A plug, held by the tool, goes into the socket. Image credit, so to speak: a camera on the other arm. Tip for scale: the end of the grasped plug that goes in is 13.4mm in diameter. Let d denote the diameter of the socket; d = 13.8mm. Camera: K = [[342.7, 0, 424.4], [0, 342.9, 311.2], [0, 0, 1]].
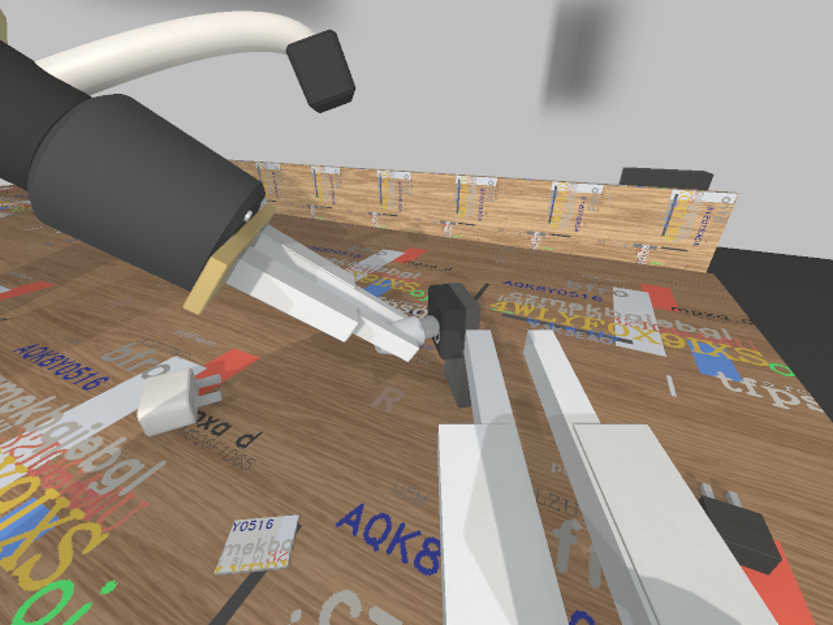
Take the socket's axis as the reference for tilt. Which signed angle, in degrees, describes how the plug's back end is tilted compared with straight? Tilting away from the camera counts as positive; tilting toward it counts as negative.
-16°

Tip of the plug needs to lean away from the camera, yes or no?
No

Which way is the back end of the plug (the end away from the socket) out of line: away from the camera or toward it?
Toward it

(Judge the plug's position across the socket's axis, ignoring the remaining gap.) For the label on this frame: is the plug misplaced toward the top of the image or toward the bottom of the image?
Top

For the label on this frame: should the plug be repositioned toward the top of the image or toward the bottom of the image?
Bottom

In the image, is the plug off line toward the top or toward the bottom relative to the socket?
Toward the top

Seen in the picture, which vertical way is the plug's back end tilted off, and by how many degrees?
Down, 11°

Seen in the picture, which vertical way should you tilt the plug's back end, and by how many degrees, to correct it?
Up, 11°

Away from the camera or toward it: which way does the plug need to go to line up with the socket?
away
